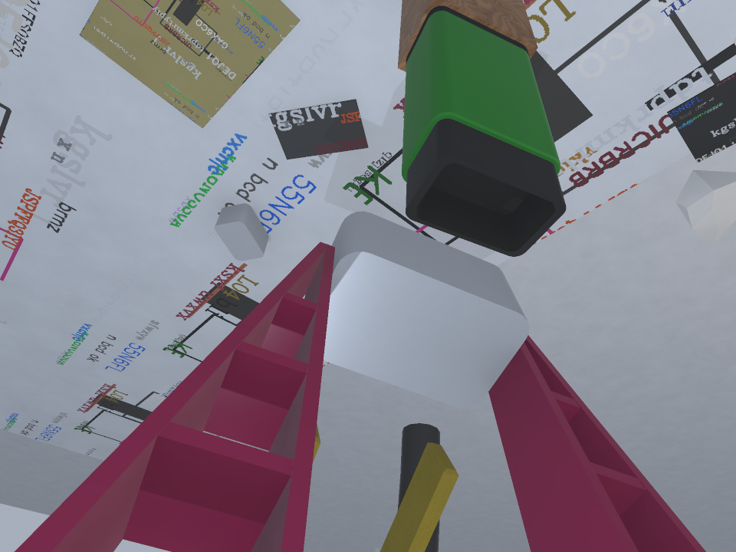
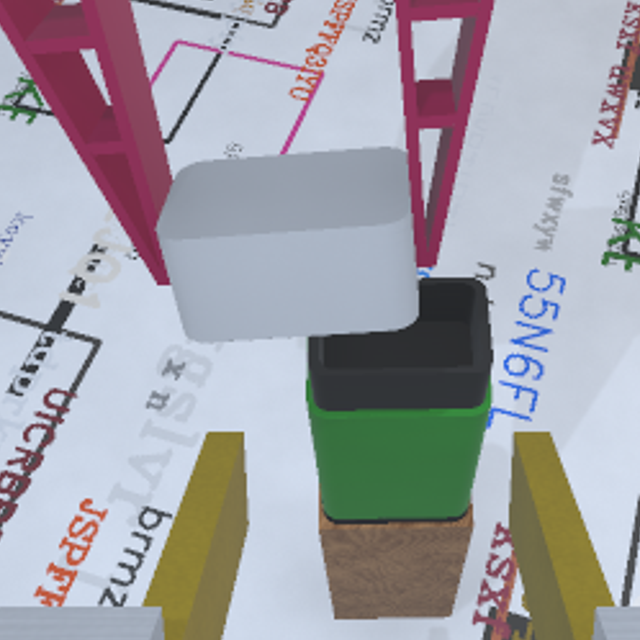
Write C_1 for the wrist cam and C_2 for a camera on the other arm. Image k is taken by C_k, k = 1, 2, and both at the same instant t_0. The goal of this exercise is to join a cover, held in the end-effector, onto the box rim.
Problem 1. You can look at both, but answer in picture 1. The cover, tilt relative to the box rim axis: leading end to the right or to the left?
Left
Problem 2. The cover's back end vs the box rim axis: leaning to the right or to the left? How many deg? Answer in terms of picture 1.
7° right
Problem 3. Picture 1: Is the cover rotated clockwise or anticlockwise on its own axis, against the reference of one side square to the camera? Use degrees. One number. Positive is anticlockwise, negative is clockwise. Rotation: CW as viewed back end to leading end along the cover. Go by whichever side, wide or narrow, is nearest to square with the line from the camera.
-33
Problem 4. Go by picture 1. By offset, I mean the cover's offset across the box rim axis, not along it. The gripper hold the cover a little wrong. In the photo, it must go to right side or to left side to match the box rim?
Right side
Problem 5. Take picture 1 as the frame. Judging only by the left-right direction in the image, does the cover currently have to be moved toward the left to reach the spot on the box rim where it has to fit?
No
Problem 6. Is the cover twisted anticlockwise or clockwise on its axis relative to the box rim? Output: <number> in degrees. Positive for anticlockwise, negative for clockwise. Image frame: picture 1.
0
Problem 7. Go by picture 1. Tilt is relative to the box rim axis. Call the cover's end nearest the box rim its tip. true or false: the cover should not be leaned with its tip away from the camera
true
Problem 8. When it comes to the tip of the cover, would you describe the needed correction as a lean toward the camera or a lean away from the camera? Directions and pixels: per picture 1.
Toward
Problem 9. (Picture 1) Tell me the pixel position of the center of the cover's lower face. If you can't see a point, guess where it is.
(408, 285)
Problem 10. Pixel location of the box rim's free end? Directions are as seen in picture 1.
(484, 210)
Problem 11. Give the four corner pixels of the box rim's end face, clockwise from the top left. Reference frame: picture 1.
(443, 151), (572, 205), (518, 259), (401, 216)
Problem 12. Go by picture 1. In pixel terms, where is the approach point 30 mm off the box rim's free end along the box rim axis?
(494, 291)
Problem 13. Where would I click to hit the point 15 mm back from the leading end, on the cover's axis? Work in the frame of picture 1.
(413, 317)
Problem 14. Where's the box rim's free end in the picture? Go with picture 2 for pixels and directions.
(399, 324)
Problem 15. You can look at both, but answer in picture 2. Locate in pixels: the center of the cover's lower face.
(304, 292)
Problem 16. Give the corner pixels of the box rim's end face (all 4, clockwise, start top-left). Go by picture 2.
(309, 280), (485, 277), (495, 372), (307, 375)
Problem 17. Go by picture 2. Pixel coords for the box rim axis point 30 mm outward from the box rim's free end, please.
(401, 246)
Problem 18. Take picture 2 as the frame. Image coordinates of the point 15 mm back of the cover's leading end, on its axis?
(293, 226)
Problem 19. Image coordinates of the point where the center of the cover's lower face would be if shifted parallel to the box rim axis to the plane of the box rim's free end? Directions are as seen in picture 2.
(313, 362)
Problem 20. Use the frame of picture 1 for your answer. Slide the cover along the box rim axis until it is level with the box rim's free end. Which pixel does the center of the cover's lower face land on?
(410, 210)
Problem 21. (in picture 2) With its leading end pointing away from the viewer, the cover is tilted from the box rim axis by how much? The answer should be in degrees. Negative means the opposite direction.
-21
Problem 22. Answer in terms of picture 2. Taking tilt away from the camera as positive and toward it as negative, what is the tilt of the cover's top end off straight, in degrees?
+21°
